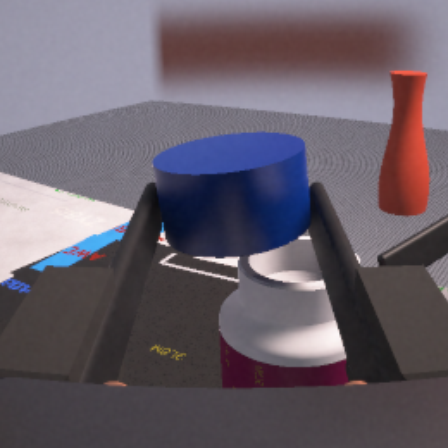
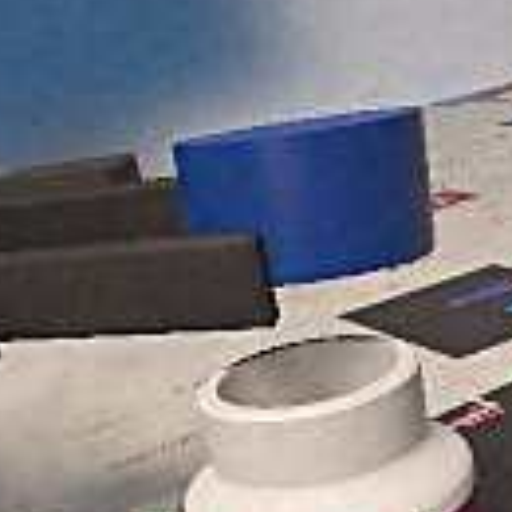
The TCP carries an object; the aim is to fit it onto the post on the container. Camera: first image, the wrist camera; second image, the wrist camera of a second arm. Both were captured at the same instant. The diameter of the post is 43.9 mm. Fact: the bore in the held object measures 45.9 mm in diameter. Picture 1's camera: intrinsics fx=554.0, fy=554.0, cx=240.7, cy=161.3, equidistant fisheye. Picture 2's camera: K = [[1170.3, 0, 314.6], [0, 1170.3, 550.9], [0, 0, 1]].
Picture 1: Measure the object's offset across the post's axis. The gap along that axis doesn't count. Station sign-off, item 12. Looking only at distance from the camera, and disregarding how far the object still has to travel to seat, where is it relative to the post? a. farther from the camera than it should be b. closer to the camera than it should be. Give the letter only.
b

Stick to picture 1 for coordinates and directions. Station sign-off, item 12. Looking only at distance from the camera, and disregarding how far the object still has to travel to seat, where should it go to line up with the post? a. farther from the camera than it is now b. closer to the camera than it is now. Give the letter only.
a

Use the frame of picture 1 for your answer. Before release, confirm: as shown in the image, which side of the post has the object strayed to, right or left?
Left

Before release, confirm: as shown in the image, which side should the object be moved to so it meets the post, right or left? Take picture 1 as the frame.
Right

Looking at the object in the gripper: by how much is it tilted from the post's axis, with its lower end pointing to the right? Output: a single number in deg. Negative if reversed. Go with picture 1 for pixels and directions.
5

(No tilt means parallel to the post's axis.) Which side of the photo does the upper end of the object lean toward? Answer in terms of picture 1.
The left.
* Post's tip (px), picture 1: (299, 259)
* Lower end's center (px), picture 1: (238, 226)
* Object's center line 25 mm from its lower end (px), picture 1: (228, 154)
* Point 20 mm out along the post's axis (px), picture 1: (299, 206)
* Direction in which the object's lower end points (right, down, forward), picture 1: [0.12, 0.96, 0.27]
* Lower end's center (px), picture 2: (315, 261)
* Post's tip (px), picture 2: (306, 372)
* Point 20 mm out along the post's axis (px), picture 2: (287, 271)
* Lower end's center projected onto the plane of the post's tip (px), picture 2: (328, 334)
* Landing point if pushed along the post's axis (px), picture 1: (239, 267)
